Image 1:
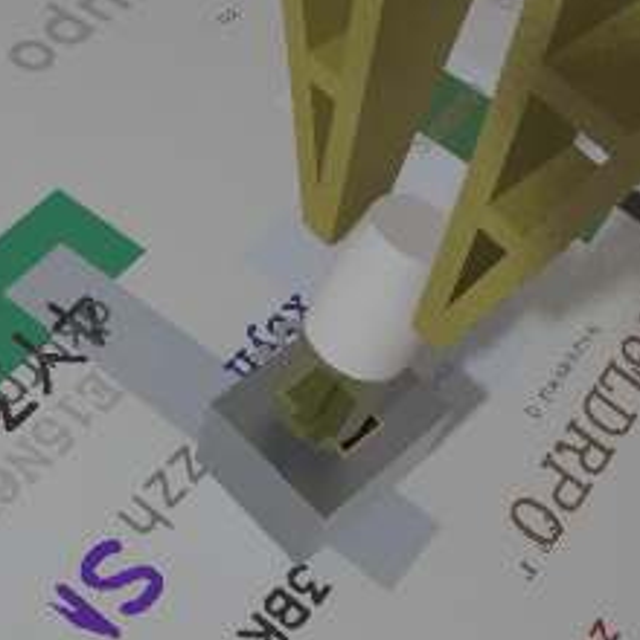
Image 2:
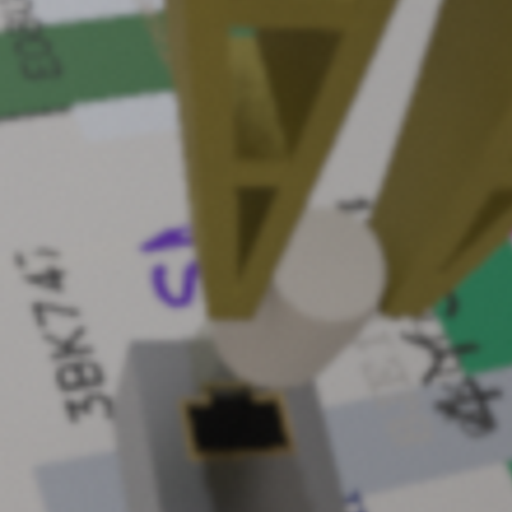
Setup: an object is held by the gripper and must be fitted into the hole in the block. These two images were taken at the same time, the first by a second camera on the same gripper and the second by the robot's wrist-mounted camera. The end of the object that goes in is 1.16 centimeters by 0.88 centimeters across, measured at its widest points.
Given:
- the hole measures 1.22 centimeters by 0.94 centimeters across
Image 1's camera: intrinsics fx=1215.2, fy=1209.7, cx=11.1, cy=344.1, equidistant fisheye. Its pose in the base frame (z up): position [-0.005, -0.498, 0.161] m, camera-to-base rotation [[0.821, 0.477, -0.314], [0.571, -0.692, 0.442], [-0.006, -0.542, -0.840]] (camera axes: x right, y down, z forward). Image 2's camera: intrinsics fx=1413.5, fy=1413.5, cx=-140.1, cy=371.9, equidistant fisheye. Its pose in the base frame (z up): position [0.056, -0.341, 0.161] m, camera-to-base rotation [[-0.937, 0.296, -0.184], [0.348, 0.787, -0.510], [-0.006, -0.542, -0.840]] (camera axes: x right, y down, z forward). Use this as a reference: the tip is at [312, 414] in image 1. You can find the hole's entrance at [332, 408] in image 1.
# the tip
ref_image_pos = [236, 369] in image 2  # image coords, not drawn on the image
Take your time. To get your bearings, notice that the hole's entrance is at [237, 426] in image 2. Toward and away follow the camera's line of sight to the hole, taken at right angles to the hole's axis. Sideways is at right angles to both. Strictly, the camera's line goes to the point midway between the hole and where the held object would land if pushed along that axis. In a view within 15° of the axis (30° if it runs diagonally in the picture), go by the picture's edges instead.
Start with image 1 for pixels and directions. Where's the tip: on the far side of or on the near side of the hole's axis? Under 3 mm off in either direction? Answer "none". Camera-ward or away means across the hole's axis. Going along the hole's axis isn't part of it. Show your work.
Image 1: tip at [312, 414], hole at [332, 408]
Image 2: tip at [236, 369], hole at [237, 426]
Let g be the gap along the axis, d the offset away from image 1's camera, and s the offset to the right in image 1
s ≈ -2.2 mm
In image 1 it looks -1.9 mm out along the axis: 0.54 g + 0.84 d + 0.01 s = -1.9
In image 2 it looks 6.3 mm out along the axis: 0.55 g - 0.47 d - 0.69 s = 6.3
Solving: g = 4.4 mm, d = -5.1 mm
So: near side
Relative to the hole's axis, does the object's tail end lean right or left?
right
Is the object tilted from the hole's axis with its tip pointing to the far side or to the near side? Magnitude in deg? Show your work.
If it were straight, the object would be seen about 32° from end-on
It's seen about 47° from end-on
Its tail end leans 47 - 32 = 15° to the far side, so its tip points to the near side
So: near side, 15 degrees
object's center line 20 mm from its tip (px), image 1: [370, 313]
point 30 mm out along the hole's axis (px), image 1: [385, 283]
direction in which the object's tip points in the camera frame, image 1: [-0.20, 0.67, 0.72]
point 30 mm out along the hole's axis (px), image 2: [298, 279]
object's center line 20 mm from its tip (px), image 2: [284, 312]
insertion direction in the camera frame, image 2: [0.01, 0.54, 0.84]
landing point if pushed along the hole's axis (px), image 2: [228, 388]
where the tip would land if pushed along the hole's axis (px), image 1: [305, 429]
